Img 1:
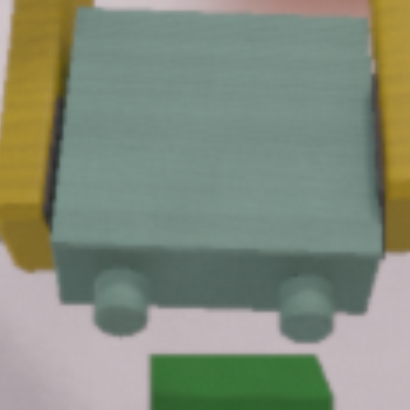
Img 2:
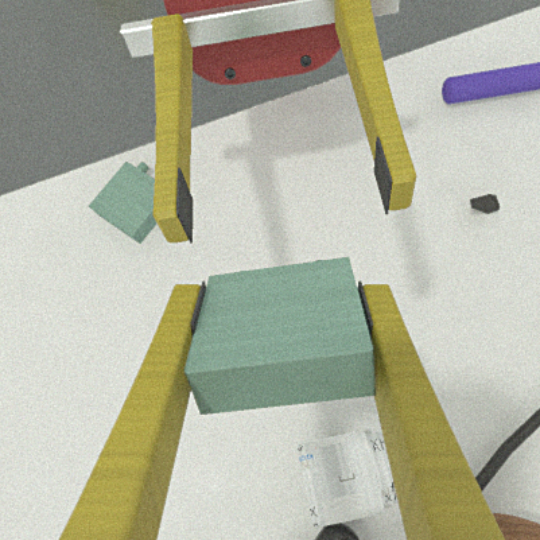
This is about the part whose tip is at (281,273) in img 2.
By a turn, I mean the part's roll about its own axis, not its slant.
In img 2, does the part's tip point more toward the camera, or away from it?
Away

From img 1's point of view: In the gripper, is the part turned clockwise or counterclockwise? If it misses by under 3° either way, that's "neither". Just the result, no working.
Clockwise

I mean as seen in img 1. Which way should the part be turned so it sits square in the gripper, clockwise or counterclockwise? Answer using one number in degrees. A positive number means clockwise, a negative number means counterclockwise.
-9
